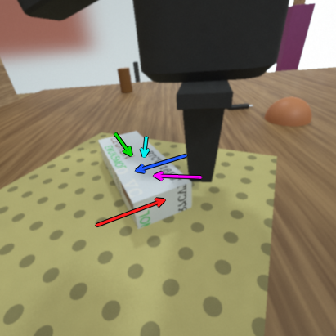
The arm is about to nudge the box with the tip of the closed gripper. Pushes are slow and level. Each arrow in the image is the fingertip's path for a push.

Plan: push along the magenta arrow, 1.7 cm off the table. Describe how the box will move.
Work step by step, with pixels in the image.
The push goes from (200, 177) to (155, 175).
In the image, it goes mostly left.
The center of mass is at (137, 168). Projected to the push's height, it's at (136, 163).
The push's line passes below the center of mass.
Pushing left, below the center of mass, turns it clockwise.
Answer: It slides, and turns clockwise by about 20° (seen from above).
